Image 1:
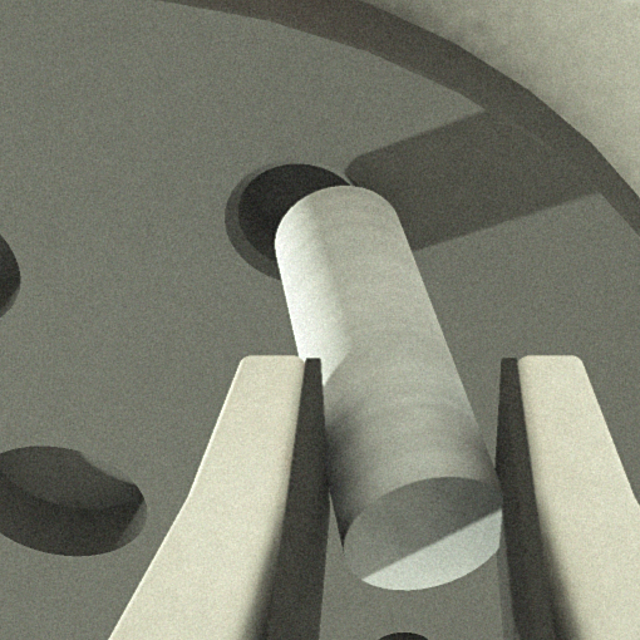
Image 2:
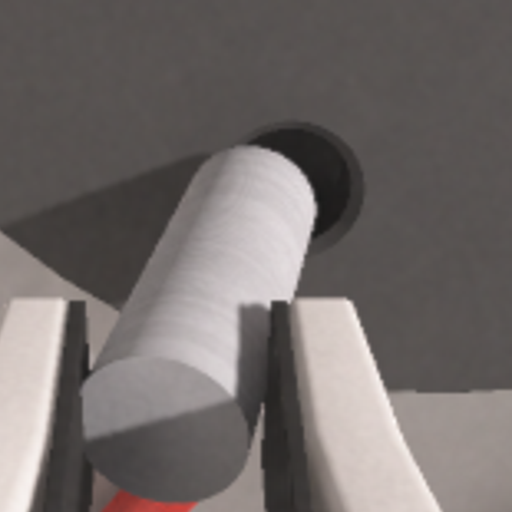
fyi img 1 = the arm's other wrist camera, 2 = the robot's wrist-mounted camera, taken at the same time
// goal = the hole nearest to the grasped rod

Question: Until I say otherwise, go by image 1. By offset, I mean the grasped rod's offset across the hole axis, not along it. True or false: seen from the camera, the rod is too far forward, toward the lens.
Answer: True
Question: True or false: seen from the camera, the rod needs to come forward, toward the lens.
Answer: False
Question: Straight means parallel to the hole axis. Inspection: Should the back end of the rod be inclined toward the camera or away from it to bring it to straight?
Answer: The back end should be inclined 3° away from the camera.
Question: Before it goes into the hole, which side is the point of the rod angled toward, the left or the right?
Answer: It's angled toward the left.
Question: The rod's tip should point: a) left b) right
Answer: b
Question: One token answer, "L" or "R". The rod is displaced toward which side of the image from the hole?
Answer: R
